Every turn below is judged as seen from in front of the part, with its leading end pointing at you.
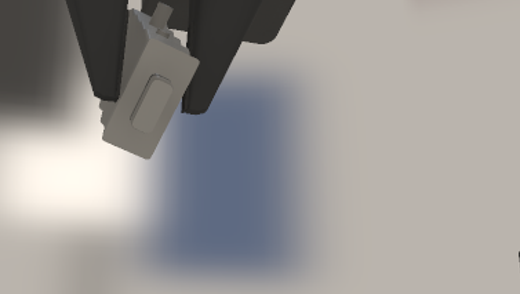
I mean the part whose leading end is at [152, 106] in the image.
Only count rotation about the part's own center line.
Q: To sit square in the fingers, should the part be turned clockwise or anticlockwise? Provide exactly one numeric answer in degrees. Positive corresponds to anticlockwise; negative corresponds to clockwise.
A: 15
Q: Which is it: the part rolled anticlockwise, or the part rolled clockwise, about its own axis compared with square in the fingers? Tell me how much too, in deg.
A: Clockwise, 15°
